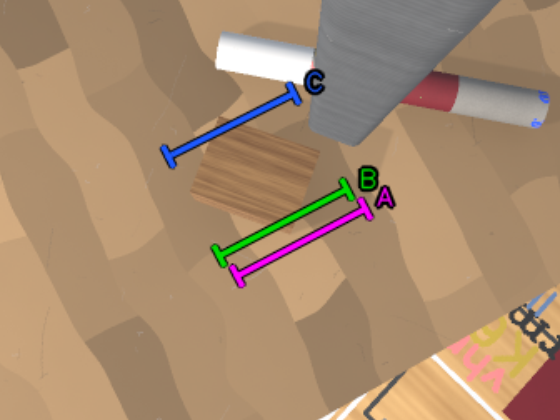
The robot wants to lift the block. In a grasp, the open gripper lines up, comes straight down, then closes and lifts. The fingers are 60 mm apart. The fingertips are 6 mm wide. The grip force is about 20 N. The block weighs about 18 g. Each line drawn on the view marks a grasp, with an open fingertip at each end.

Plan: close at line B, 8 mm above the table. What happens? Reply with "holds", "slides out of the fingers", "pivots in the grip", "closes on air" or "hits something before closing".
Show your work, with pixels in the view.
Open fingertips: [219, 255] and [346, 189]
Way in: clear.
The fingers overlap it by 13 mm from their tips.
They meet a corner or a slope.
That's too steep for friction to hold.
Answer: slides out of the fingers
